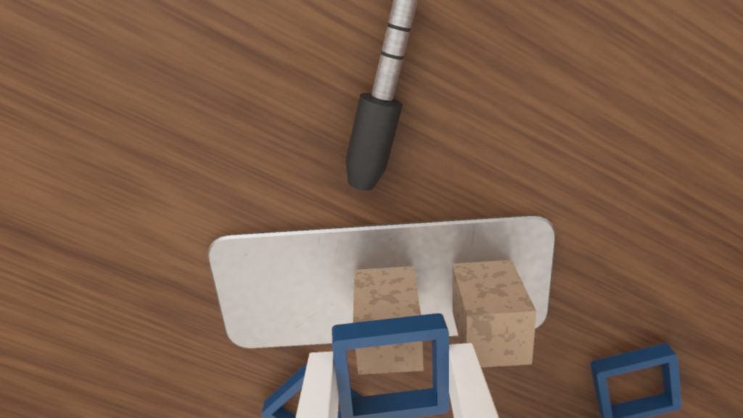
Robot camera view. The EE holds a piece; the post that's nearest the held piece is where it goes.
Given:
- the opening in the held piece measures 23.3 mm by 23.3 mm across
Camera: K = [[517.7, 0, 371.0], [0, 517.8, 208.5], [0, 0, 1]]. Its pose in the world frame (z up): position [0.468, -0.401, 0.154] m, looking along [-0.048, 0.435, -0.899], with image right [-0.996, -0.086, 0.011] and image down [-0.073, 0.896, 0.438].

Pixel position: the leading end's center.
[390, 361]

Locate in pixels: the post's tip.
[389, 347]

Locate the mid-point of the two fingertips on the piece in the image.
[392, 369]

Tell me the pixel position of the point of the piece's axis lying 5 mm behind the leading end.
[392, 374]

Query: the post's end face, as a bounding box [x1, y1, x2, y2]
[352, 318, 423, 374]

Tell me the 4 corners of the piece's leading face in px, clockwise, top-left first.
[330, 324], [443, 311], [443, 394], [341, 407]

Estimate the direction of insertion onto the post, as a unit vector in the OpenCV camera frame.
[-0.01, -0.44, 0.90]

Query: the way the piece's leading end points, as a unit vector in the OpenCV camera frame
[-0.09, -0.43, 0.90]

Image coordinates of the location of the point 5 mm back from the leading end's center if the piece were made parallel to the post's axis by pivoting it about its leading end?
[391, 374]

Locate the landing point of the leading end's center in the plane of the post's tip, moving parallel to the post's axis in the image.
[388, 331]

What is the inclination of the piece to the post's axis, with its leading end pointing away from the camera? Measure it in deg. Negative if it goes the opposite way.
0

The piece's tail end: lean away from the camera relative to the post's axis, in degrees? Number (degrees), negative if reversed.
0

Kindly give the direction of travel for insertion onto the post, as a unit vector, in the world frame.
[0.00, 0.00, -1.00]

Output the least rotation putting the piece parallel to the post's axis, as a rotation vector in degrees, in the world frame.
[-1, 5, 0]

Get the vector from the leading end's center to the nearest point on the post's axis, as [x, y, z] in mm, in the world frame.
[-0.8, 6.1, 0.0]

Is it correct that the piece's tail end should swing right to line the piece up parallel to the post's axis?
No

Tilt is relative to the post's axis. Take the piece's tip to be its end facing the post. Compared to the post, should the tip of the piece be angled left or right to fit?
Right.

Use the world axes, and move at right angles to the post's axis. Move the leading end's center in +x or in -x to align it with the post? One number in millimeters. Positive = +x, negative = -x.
-0.8

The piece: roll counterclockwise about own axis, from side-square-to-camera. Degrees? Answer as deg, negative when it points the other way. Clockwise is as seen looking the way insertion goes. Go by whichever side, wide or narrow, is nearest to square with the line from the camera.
-5

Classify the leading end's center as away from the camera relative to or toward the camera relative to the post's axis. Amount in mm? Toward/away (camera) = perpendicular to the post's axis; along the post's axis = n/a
Toward, 6.1 mm

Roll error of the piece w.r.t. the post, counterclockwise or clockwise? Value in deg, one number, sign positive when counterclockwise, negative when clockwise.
0

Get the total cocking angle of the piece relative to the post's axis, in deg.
5°
